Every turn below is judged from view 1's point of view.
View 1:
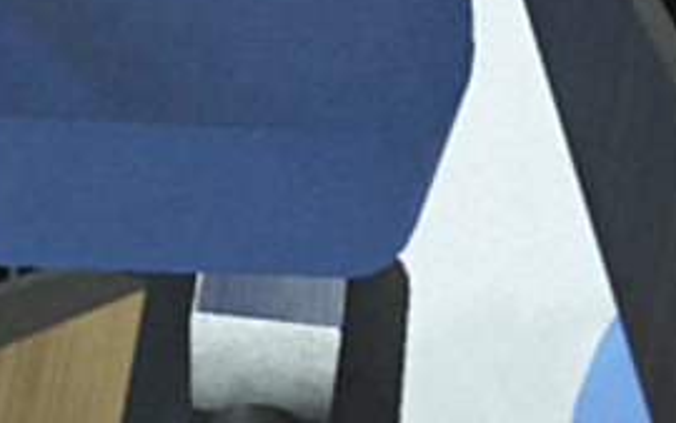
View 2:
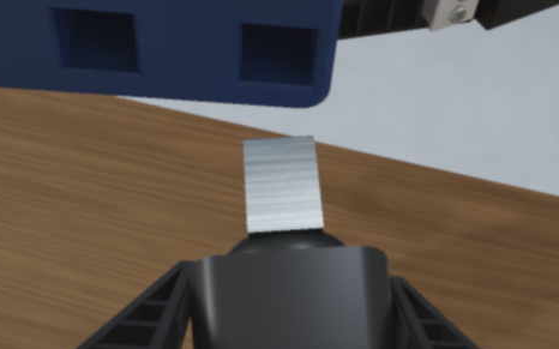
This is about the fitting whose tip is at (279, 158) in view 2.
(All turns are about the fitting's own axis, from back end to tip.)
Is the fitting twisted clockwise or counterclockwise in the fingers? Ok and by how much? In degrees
clockwise, 5°
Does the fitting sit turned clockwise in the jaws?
yes
